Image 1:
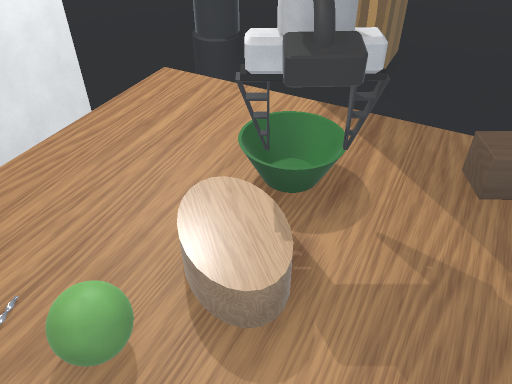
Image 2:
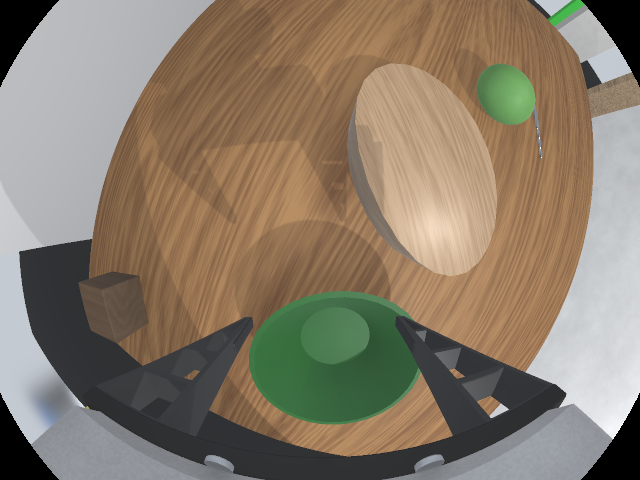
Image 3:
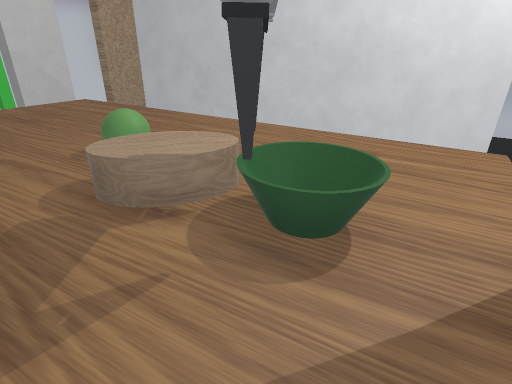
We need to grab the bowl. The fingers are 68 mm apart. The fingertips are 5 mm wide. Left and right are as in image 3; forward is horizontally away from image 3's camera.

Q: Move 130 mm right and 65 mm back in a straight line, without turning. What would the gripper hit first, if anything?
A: Nothing
